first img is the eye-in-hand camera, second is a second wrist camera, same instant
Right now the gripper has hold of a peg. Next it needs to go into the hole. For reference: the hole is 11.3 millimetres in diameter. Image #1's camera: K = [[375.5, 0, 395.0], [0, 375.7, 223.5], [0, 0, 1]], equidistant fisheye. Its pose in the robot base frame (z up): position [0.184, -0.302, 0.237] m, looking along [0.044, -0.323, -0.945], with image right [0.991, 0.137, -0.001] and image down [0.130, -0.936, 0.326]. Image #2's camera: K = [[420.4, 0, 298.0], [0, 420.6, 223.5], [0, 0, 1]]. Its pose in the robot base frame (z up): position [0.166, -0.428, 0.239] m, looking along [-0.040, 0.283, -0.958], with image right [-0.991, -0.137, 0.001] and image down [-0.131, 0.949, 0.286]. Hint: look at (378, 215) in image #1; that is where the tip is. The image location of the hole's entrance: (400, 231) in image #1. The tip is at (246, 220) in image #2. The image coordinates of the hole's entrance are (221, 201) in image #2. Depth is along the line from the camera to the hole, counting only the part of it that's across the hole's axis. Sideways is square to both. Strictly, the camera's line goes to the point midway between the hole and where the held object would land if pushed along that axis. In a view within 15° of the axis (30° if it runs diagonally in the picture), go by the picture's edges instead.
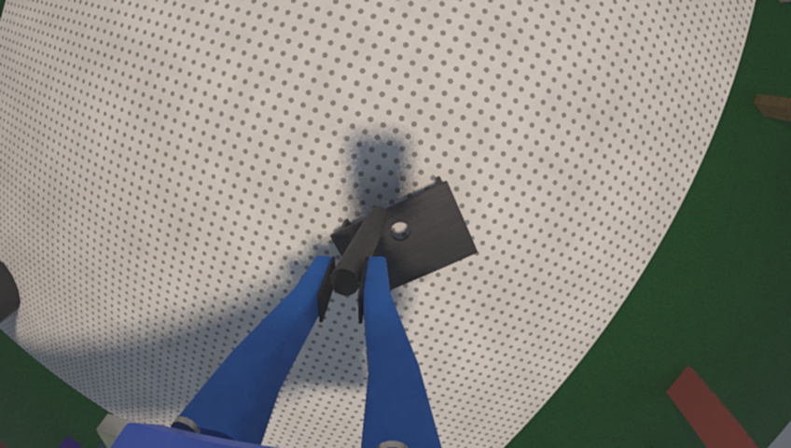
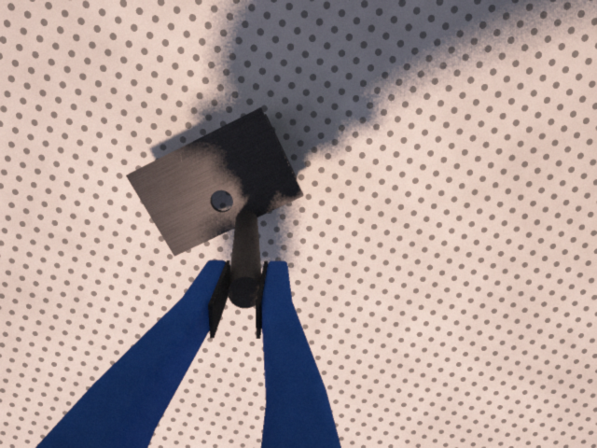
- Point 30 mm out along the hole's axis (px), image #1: (401, 253)
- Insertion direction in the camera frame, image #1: [0.00, -0.33, 0.95]
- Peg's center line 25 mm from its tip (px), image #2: (246, 236)
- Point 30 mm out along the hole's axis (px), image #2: (209, 217)
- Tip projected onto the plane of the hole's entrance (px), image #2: (246, 220)
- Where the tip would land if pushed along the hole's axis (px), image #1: (378, 215)

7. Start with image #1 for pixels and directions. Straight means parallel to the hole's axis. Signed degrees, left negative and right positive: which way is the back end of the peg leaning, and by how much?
-6.4°

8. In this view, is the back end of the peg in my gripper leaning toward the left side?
Yes

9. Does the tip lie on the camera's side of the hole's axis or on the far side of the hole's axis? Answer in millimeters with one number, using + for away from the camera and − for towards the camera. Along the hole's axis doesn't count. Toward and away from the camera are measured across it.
-9

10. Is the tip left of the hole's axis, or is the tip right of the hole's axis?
Left

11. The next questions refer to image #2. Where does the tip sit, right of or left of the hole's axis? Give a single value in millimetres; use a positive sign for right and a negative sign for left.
15

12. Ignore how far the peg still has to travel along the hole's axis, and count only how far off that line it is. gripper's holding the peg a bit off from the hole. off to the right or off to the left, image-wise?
to the right
